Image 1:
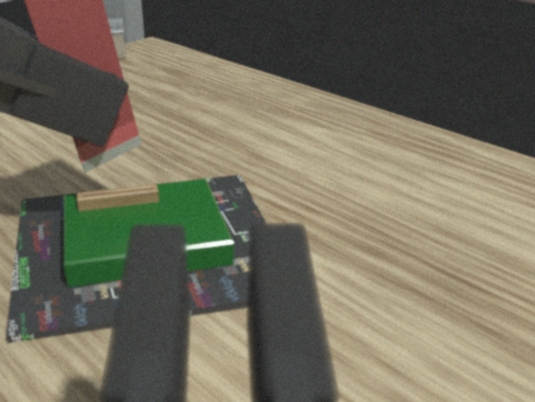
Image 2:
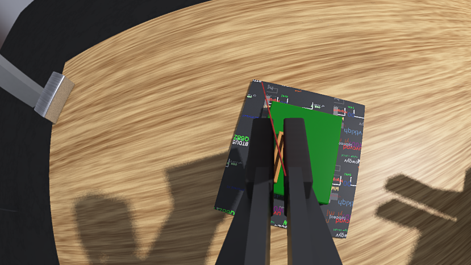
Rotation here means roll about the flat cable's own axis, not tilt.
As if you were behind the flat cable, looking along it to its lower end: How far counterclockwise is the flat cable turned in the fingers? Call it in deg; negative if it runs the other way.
+14

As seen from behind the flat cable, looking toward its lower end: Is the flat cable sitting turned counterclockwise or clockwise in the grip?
Counterclockwise
